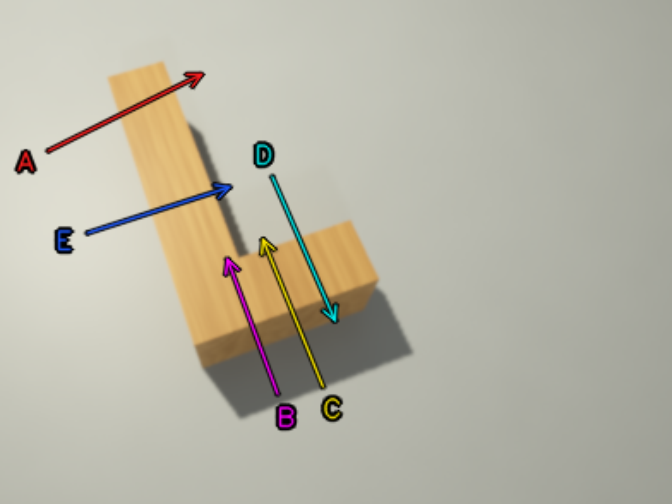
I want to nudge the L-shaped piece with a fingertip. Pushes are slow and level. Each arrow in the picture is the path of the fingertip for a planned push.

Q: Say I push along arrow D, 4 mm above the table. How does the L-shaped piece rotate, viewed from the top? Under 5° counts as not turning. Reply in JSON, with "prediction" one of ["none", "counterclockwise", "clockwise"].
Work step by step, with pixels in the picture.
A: The push goes from (272, 176) to (334, 320).
In the picture, it goes mostly down.
The center of mass is at (213, 227). Projected to the push's height, it's at (214, 239).
The push's line passes right of the center of mass.
Pushing down, right of the center of mass, turns it clockwise.
Answer: {"prediction": "clockwise"}
